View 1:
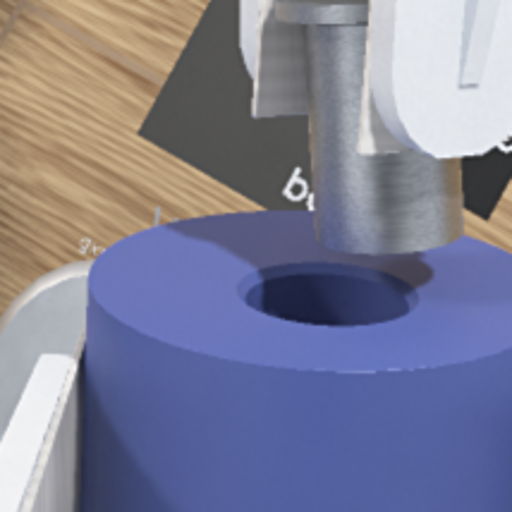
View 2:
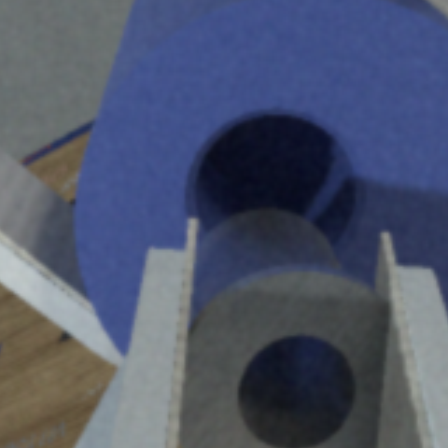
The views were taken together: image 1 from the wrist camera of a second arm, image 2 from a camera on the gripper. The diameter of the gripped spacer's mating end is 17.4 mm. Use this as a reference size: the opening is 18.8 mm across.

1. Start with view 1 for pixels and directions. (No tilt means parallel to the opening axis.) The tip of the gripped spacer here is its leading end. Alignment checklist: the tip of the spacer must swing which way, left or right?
left
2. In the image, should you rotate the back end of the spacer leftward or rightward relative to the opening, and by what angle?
Rightward, 6.7°
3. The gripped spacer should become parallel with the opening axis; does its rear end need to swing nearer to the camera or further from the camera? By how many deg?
Nearer, 2.0 degrees
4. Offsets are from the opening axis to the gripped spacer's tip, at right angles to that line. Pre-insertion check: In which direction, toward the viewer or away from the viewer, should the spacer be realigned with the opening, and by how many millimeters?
Toward the viewer, 5 mm
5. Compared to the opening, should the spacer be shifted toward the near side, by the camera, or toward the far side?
Toward the near side, 5 mm.
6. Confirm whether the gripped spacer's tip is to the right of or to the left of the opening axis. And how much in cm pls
Right, 0.7 cm
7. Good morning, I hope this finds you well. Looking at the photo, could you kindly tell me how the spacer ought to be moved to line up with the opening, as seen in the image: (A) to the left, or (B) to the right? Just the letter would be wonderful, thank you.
A
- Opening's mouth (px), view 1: (327, 292)
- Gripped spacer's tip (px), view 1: (389, 233)
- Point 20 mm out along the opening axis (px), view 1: (337, 121)
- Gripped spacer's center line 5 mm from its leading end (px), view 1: (387, 191)
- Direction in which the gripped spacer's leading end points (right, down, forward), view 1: [0.06, 0.99, 0.09]
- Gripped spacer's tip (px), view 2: (262, 284)
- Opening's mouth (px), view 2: (275, 196)
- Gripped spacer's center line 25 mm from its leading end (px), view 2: (292, 379)
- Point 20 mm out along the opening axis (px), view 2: (278, 267)
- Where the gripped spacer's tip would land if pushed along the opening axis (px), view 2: (262, 262)
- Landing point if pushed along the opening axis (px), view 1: (386, 282)
